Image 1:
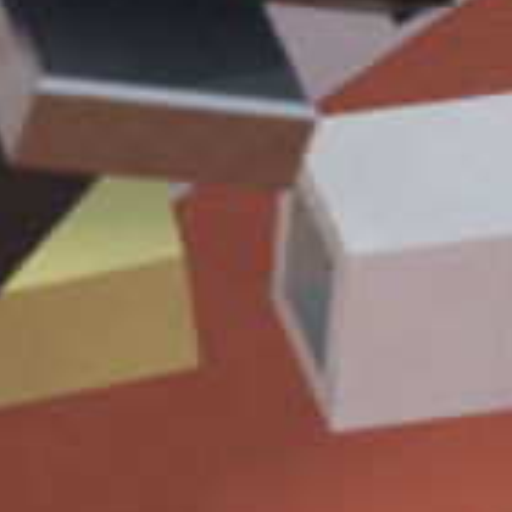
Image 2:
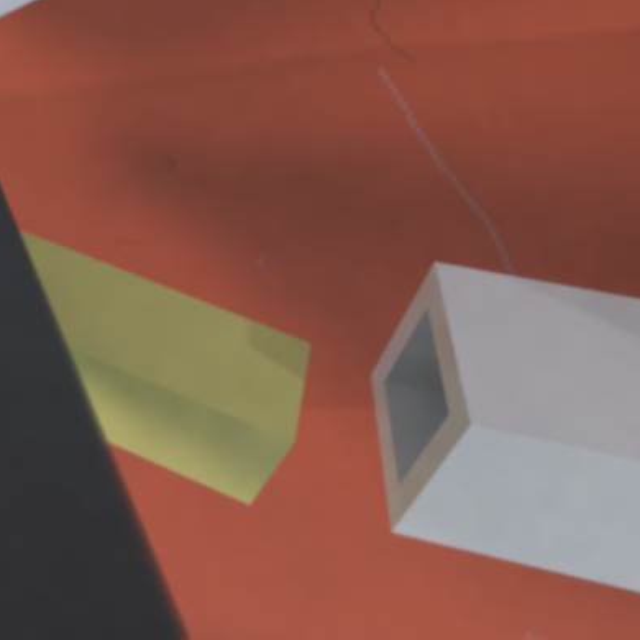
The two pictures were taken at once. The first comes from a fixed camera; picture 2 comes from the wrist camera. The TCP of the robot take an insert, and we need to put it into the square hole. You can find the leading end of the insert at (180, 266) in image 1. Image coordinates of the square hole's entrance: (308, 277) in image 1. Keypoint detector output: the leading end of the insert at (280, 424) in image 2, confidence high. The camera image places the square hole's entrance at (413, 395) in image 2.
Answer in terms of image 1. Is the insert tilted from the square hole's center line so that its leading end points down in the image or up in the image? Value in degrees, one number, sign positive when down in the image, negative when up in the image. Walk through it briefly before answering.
Leading end at (180, 266)
10 mm back along its center line: (46, 293)
If it were straight, that would be at (47, 283)
The difference has a component of 10.0 px down in the image
At about 13.55 px/mm, that's 10.0 / 13.55 = 0.7 mm
Its rear end leans asin(0.7 / 10) = 4° that way, so its leading end points up in the image
So: -4
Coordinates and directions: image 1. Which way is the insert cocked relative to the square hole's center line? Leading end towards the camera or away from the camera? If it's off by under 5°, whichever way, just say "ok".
towards
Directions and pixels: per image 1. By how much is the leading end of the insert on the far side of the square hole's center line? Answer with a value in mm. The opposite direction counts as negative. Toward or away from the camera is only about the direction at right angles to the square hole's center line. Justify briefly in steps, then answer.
Image 1: leading end at (180, 266), square hole at (308, 277)
Image 2: leading end at (280, 424), square hole at (413, 395)
Let g be the gap along the axis, d the offset away from image 1's camera, and s the offset downward in image 1
s ≈ -2.0 mm
In image 1 it looks 9.2 mm out along the axis: 0.97 g + 0.26 d = 9.2
In image 2 it looks 4.8 mm across the axis (down is positive): -0.98 d - 0.2 s = 4.8
Solving: g = 10.7 mm, d = -4.5 mm
So: -4.5
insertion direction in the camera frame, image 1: [0.99, -0.13, 0.08]
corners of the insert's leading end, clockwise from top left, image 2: (310, 343), (294, 442), (249, 504), (268, 409)
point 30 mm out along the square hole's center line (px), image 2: (70, 323)
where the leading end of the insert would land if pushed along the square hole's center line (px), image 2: (411, 453)
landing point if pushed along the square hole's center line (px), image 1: (321, 247)
